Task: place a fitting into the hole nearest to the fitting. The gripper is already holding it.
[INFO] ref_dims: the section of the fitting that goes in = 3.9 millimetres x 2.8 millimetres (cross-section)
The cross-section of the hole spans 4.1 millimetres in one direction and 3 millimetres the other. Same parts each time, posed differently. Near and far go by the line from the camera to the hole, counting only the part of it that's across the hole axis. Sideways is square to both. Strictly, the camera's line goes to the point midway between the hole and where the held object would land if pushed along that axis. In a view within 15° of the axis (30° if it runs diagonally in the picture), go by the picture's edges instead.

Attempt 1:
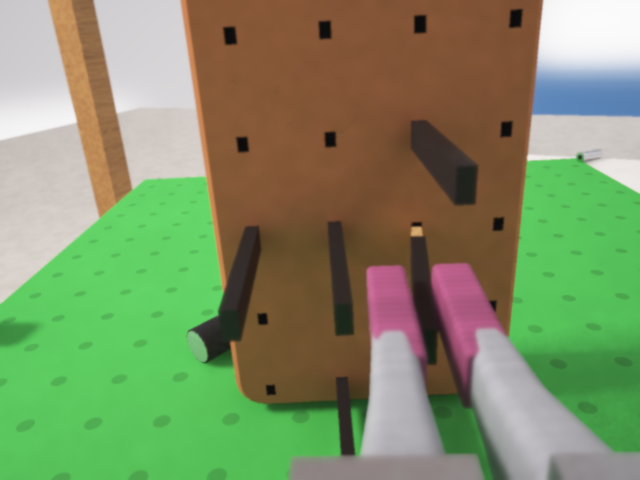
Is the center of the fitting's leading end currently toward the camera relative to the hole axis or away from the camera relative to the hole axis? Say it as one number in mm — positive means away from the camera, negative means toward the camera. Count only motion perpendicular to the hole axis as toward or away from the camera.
1

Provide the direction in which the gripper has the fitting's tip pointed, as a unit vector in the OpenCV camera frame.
[0.14, -0.37, 0.92]

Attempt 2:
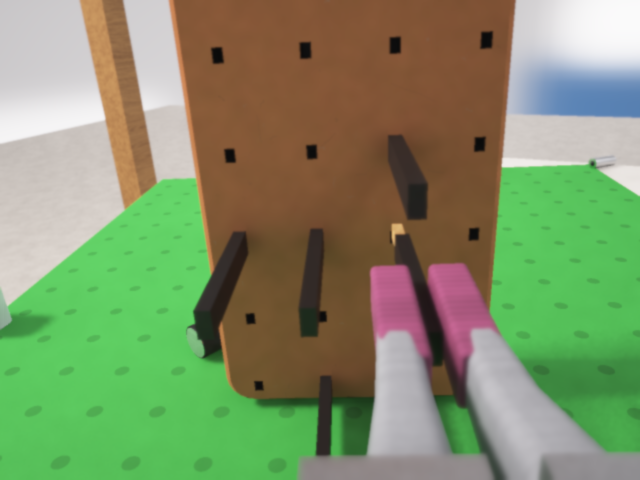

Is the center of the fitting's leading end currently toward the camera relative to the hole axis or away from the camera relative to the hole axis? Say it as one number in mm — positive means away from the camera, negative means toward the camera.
-5

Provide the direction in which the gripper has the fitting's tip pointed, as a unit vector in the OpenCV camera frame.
[0.02, -0.39, 0.92]
